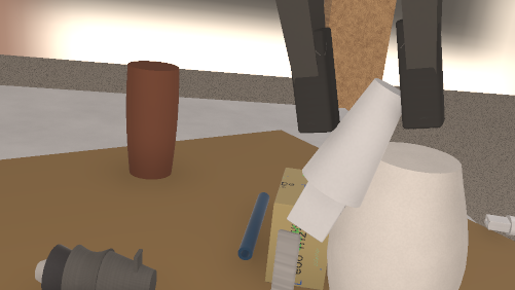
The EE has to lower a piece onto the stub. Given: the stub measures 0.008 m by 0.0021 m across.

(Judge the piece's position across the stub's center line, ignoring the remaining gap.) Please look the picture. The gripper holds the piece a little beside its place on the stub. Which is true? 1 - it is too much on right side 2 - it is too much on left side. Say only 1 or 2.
1

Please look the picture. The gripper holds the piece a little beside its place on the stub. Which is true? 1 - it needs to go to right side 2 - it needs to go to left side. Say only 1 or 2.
2

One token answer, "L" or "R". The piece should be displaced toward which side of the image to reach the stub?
L

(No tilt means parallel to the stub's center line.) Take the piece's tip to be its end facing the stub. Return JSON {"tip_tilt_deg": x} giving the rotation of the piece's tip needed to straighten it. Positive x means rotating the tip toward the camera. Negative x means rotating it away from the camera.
{"tip_tilt_deg": 5}

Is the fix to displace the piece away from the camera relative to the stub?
Yes

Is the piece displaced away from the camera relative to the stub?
No

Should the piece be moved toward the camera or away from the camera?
away from the camera

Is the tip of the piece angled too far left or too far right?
Too far left

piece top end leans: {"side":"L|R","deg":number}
{"side":"R","deg":20}
